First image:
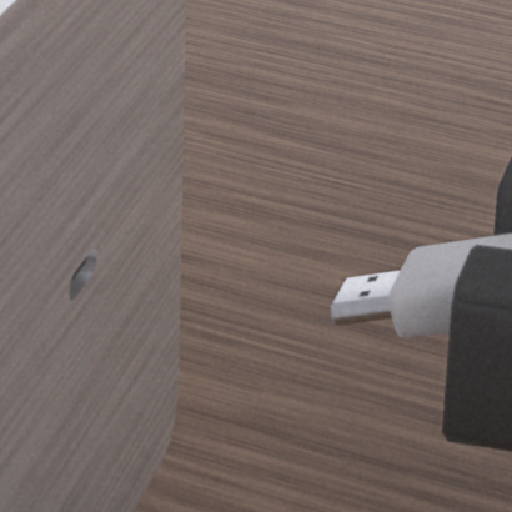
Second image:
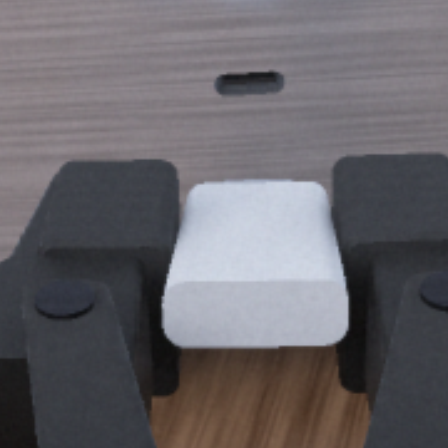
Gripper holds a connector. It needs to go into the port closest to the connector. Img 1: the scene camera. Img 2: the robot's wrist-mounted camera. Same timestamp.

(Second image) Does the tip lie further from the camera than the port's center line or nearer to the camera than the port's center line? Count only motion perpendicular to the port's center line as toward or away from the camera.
nearer
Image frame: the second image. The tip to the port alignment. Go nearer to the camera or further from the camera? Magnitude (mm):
1 mm further
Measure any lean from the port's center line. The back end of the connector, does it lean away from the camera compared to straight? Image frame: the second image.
No
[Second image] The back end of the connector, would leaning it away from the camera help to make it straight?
Yes
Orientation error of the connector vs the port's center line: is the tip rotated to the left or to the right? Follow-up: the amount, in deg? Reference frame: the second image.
1 deg right
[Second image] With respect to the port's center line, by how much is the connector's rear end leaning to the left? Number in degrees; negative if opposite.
1
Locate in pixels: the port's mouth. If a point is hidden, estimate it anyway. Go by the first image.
[83, 274]
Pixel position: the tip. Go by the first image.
[340, 302]
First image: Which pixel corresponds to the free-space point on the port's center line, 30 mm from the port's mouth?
[365, 314]
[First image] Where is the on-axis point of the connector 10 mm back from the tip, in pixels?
[434, 288]
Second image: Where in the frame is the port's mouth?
[249, 83]
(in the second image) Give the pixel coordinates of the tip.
[257, 190]
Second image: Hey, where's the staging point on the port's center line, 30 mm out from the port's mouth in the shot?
[251, 209]
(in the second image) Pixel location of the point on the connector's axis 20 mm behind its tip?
[256, 242]
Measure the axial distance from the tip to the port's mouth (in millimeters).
27
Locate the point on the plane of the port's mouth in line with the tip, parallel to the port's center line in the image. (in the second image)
[254, 79]
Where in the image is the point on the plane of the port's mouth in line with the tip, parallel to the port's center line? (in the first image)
[85, 265]
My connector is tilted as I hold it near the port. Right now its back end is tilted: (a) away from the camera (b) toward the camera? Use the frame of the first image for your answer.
b
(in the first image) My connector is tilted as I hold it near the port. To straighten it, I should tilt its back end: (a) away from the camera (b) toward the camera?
a
